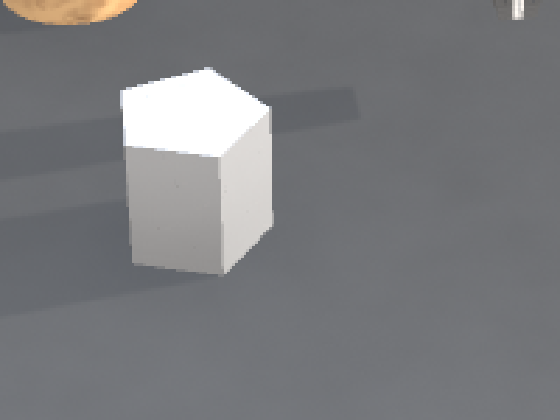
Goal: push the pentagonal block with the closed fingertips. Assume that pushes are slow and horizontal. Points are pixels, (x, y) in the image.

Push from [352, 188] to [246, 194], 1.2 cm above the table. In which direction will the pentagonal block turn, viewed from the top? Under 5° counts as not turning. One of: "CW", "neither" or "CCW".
neither
